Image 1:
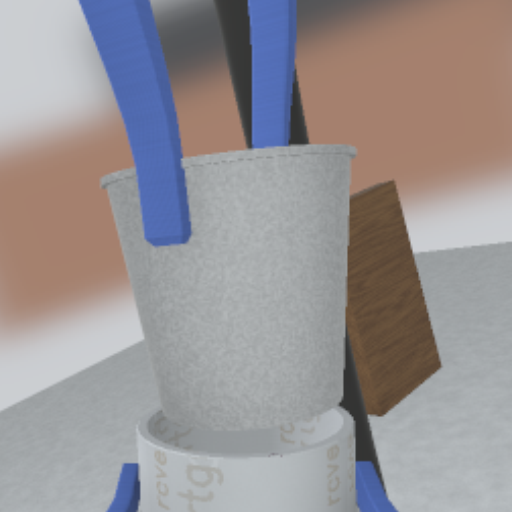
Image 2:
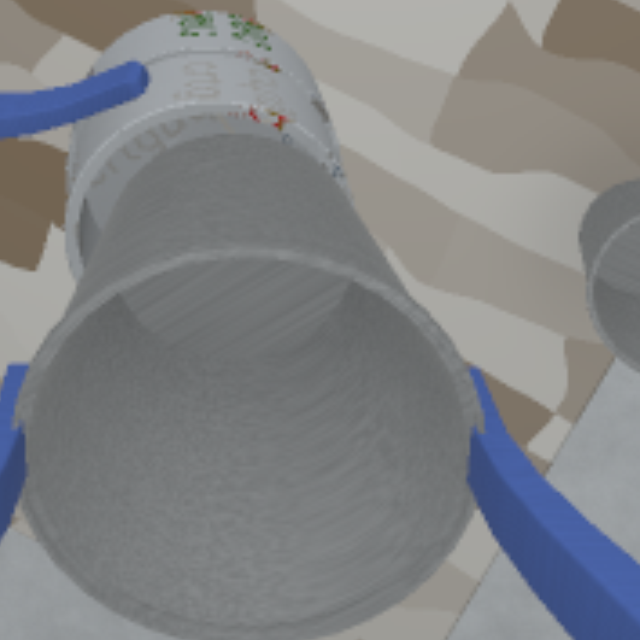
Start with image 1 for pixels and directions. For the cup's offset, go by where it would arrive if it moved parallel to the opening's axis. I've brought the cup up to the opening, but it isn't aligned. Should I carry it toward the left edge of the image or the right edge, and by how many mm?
The left edge, 2.4 mm
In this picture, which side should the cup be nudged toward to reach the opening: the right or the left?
It should be nudged toward the left.
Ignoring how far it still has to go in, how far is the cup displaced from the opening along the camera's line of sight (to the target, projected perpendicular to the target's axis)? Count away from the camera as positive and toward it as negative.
+3.4 mm
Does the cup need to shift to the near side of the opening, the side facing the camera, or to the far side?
near
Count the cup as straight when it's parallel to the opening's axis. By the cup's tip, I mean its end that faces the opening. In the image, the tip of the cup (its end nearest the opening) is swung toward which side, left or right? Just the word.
right
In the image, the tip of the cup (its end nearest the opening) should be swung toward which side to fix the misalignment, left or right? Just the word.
left
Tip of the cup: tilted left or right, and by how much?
Right by 4°
